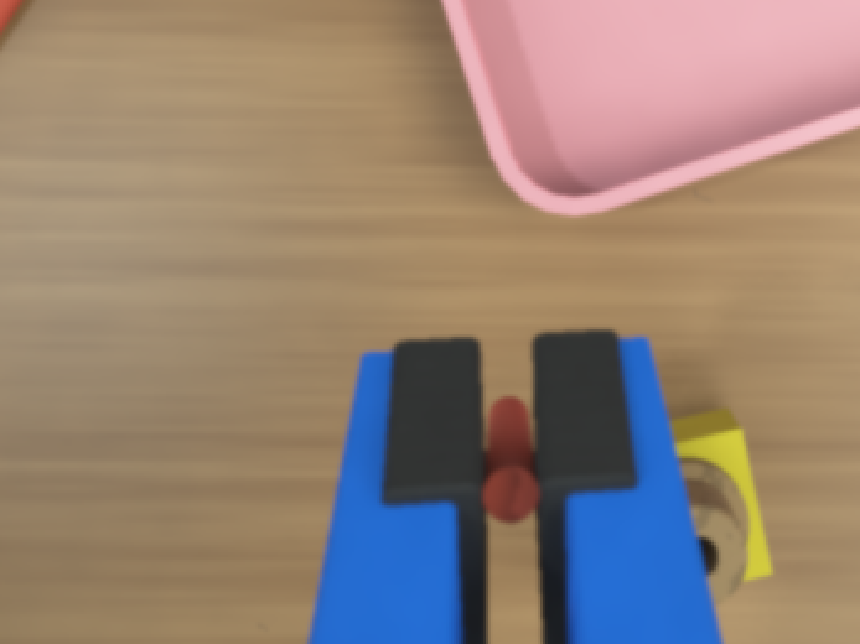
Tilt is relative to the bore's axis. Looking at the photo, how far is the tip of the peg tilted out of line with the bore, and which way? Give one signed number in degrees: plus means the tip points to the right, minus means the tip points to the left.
-3°
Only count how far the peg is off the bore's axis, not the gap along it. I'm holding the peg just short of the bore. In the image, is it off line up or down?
up
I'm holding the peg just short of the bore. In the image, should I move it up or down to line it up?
down
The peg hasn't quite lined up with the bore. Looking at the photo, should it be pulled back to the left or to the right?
It should be pulled back to the right.
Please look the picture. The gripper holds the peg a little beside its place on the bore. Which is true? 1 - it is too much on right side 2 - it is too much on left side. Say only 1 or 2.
2
